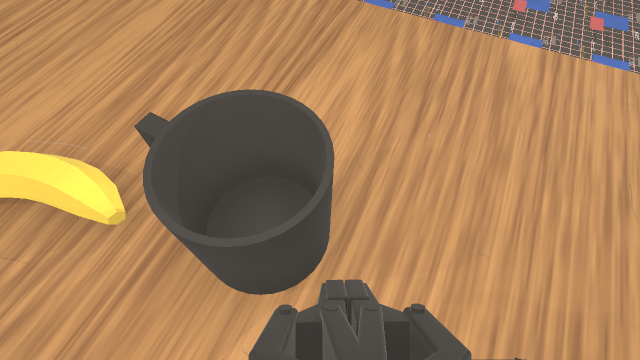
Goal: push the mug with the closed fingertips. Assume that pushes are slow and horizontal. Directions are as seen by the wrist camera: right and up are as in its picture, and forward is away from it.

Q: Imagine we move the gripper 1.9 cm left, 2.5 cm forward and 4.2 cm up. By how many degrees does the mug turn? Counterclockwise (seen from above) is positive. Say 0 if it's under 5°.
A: 15

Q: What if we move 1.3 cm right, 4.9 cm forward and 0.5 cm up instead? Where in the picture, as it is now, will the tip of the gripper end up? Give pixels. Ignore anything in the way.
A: [359, 263]

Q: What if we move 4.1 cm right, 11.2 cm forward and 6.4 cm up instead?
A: [387, 164]

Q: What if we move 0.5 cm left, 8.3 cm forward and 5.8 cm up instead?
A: [327, 171]

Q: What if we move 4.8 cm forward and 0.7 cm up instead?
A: [337, 260]
